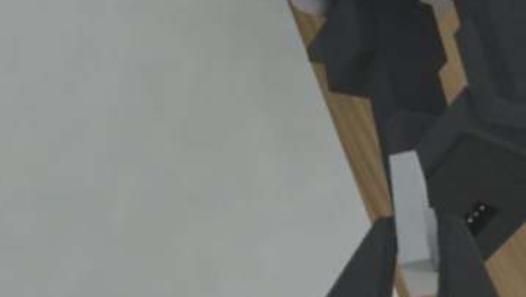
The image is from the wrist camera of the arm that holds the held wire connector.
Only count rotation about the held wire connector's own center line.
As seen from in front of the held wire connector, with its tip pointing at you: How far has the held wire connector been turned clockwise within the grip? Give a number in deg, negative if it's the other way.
8

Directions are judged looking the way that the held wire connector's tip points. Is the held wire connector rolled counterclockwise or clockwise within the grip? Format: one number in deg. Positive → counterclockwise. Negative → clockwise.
8

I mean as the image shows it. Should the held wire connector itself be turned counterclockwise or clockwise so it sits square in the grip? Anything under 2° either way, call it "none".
clockwise
